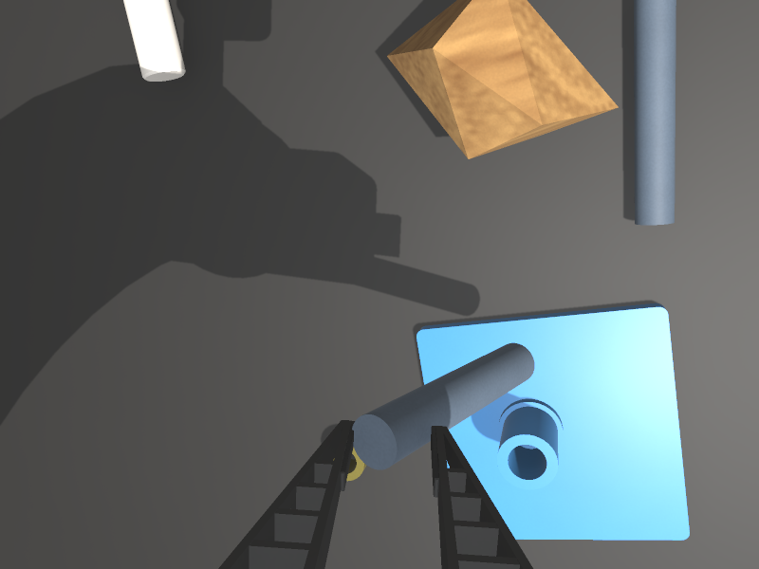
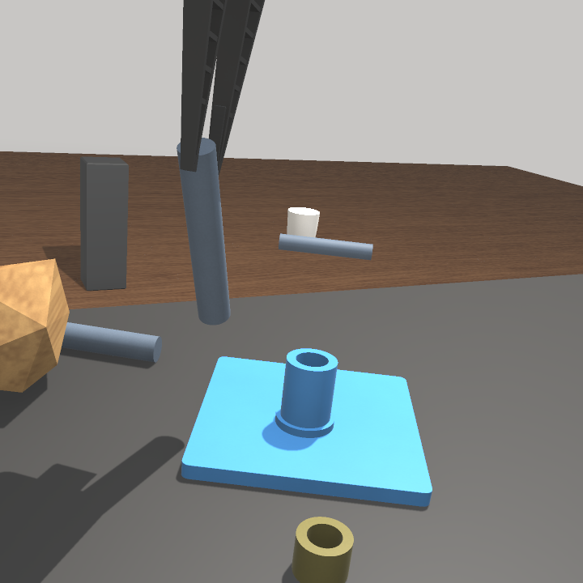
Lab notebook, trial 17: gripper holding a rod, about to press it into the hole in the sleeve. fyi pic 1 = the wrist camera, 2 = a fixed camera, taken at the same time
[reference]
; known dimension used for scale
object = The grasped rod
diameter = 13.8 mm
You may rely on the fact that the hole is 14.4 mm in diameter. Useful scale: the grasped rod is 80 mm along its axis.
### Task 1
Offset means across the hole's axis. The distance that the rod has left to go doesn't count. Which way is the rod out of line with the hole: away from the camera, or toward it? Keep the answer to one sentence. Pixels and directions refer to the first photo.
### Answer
It is out of line toward the camera.
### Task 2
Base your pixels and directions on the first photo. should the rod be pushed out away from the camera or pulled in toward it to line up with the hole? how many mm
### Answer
pushed out away from the camera, 43 mm
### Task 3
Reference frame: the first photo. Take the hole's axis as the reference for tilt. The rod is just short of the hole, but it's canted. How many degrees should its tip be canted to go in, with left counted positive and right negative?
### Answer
+21°
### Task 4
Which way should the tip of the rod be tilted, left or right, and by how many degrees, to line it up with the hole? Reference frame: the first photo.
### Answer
Left, 21 degrees
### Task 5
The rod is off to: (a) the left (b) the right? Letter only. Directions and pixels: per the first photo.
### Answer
a
